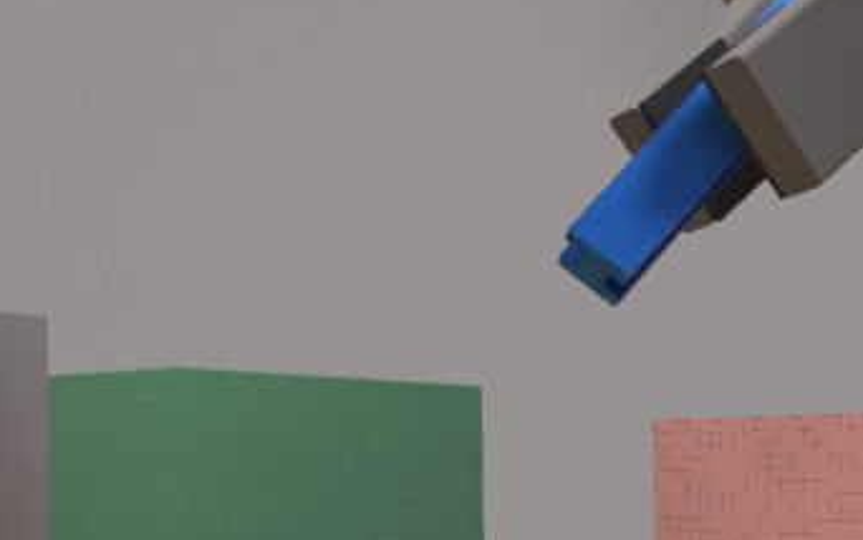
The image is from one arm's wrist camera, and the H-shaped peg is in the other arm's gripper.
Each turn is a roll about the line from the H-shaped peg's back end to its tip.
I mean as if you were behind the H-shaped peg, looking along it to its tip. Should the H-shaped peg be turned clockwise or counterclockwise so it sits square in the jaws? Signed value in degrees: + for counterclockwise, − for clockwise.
26
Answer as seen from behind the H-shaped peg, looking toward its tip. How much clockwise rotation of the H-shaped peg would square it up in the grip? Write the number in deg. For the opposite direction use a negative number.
-26
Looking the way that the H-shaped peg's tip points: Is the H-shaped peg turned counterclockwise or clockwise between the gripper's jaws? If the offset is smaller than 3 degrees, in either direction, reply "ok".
clockwise
